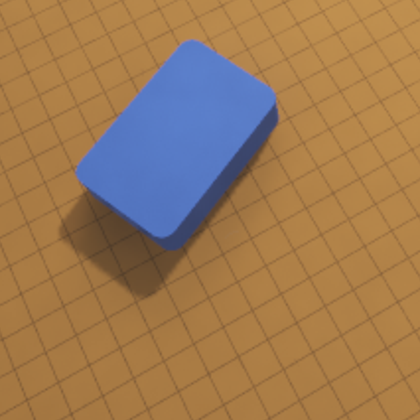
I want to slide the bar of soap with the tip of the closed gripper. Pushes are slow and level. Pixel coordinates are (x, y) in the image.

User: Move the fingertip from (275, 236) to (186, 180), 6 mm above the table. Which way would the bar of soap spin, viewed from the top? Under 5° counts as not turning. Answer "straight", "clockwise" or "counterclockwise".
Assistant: clockwise
